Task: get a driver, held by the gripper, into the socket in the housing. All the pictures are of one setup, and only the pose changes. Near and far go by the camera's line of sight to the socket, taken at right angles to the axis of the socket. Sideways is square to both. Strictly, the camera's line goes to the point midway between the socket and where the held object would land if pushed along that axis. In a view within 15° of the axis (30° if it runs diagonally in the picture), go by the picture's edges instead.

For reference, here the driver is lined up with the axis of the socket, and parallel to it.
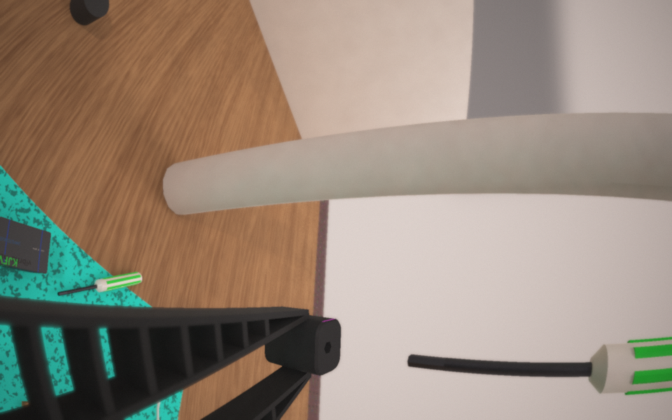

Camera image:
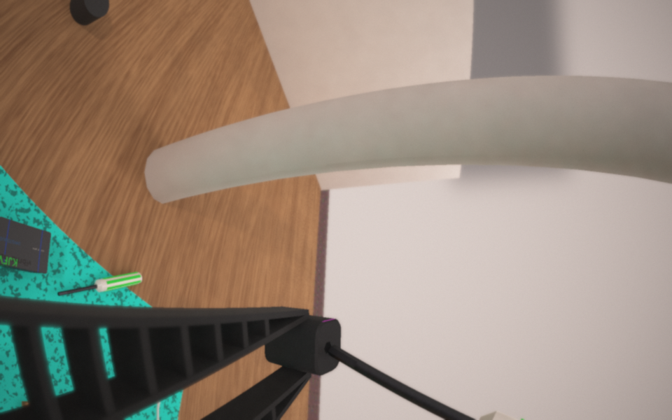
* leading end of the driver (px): x=331, y=349
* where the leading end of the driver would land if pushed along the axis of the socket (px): x=329, y=349
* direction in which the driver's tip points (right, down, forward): [-0.77, -0.27, 0.58]

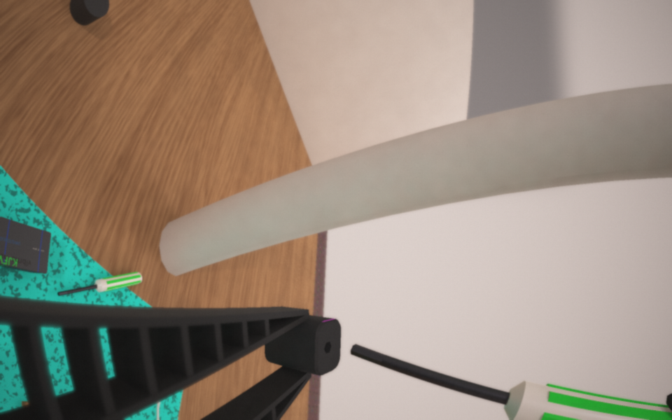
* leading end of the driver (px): x=352, y=348
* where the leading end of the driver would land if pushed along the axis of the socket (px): x=333, y=345
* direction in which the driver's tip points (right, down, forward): [-0.87, -0.20, 0.46]

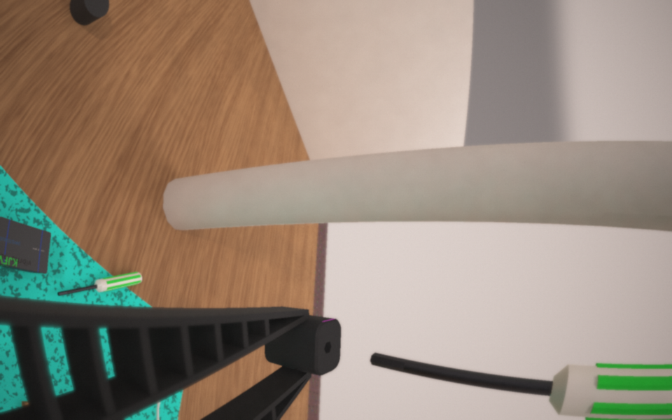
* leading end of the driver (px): x=372, y=358
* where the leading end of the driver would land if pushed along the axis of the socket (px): x=324, y=349
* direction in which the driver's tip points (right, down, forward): [-0.82, -0.01, 0.57]

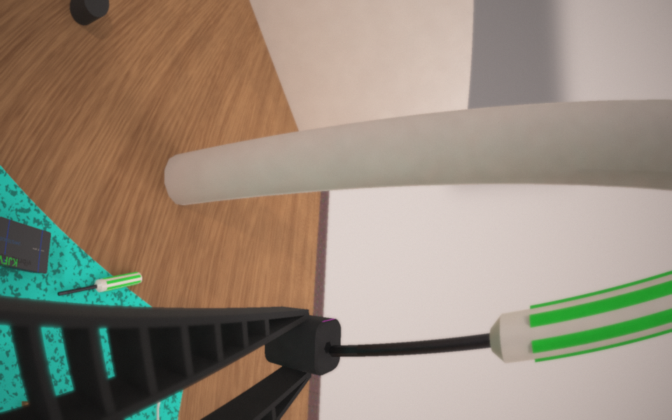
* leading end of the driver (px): x=331, y=351
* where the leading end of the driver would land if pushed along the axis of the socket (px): x=329, y=350
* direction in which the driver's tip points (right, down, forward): [-0.80, 0.24, 0.54]

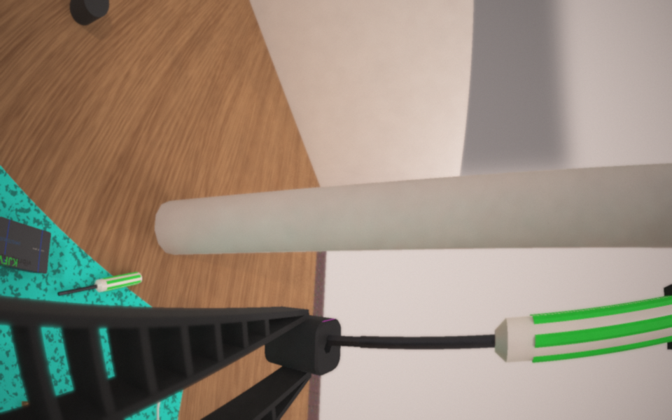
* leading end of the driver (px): x=329, y=340
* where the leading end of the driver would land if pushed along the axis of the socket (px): x=327, y=340
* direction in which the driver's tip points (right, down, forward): [-0.92, 0.09, 0.38]

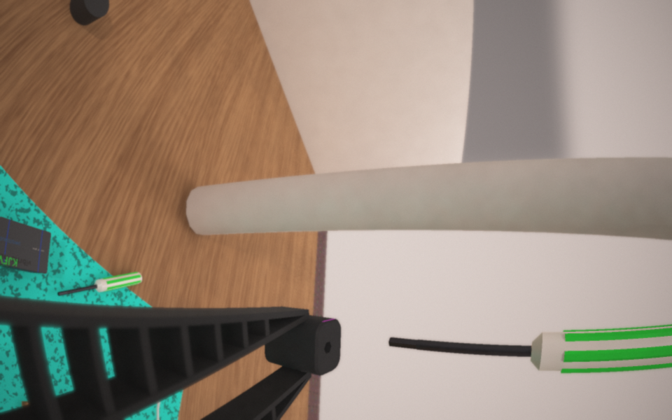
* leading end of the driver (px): x=390, y=341
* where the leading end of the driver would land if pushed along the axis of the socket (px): x=363, y=338
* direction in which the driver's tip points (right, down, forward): [-0.85, 0.05, 0.52]

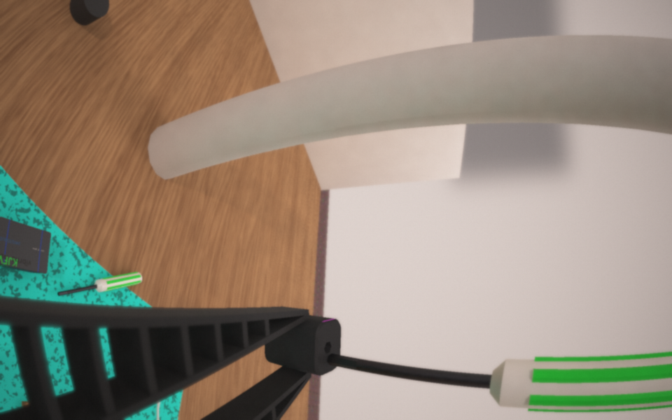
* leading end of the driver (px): x=330, y=359
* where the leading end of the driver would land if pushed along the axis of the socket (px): x=327, y=358
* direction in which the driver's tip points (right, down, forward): [-0.83, 0.06, 0.55]
